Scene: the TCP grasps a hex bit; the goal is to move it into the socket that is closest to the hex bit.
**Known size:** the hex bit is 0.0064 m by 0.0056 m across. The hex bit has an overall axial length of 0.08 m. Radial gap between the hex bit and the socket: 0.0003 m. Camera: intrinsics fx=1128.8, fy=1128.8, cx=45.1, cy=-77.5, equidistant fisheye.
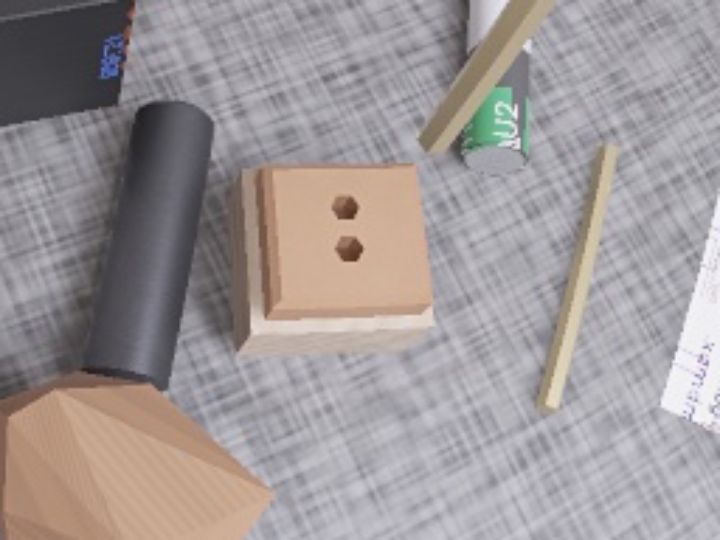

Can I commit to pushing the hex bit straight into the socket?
Yes. It's lined up and straight, so push it straight in.

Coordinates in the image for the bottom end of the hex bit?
(432, 140)

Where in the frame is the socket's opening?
(349, 249)

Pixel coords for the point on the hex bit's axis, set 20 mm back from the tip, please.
(469, 90)

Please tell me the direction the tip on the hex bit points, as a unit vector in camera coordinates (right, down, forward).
[-0.02, 0.58, 0.81]

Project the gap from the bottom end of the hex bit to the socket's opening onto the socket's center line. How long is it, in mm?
59.1 mm

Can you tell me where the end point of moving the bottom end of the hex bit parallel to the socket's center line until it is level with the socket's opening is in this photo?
(349, 249)

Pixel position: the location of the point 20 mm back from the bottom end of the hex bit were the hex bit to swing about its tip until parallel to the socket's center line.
(469, 90)
